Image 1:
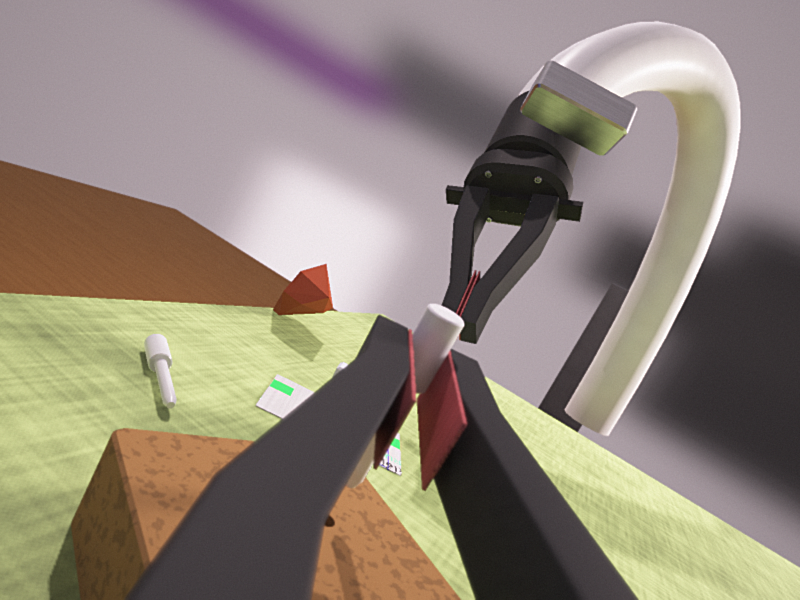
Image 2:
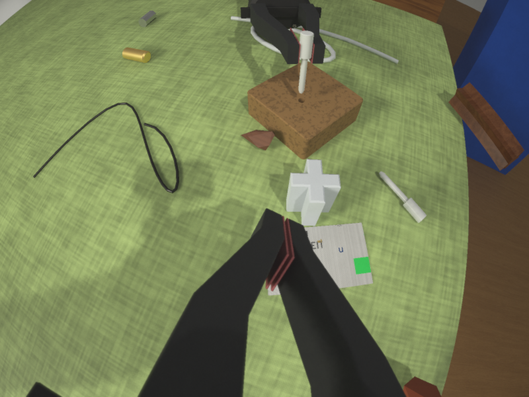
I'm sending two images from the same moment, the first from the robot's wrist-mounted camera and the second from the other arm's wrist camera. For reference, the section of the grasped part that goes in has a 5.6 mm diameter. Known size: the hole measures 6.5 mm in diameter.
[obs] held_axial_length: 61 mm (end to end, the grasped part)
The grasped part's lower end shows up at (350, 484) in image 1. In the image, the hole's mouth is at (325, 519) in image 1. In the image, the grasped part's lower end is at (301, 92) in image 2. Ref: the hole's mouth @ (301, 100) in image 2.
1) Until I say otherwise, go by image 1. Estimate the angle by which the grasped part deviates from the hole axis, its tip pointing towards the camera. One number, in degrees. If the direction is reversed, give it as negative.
-8
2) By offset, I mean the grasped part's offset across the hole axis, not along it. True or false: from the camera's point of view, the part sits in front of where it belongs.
False
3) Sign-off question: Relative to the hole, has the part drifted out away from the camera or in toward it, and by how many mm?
Out away from the camera, 2.3 mm
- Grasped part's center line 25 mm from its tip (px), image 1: (387, 418)
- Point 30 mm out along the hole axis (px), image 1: (371, 435)
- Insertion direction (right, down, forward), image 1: [-0.46, 0.88, 0.14]
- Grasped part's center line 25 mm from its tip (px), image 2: (303, 69)
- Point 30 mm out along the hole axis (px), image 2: (304, 76)
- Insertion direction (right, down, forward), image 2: [0.00, 0.45, 0.89]
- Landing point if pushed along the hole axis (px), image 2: (299, 101)
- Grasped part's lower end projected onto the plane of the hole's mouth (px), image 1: (331, 518)
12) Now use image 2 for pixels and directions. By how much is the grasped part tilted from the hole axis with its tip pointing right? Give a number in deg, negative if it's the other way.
1
